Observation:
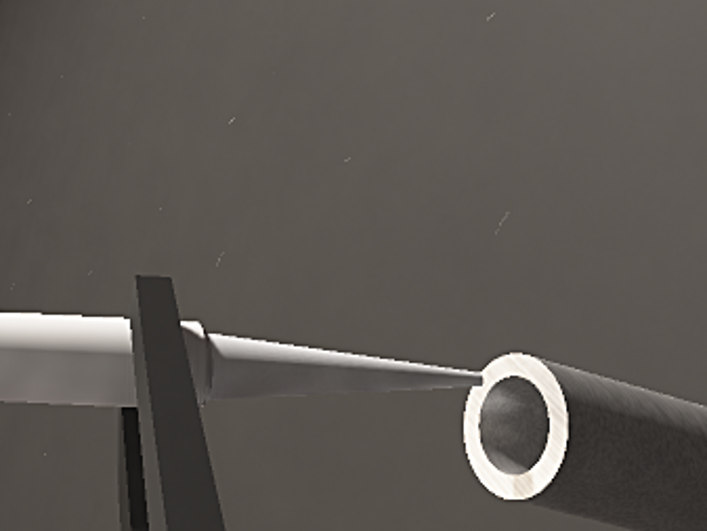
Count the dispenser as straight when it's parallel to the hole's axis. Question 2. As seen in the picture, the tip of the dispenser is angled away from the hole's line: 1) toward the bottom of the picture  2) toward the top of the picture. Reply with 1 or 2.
2

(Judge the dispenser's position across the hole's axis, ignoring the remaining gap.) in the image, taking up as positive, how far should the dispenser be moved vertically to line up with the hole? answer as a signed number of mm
-4.8 mm

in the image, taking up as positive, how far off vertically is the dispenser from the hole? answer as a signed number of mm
+4.8 mm

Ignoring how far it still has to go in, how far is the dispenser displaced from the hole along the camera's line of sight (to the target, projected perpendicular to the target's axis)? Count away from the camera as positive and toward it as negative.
+0.9 mm

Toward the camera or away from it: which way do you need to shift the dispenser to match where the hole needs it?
Toward

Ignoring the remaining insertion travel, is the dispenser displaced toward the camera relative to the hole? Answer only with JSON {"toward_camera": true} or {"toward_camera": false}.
{"toward_camera": false}

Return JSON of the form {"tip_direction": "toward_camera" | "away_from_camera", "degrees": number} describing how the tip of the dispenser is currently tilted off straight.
{"tip_direction": "toward_camera", "degrees": 12.0}

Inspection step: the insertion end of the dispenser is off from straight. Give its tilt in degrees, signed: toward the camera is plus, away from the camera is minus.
12.0°
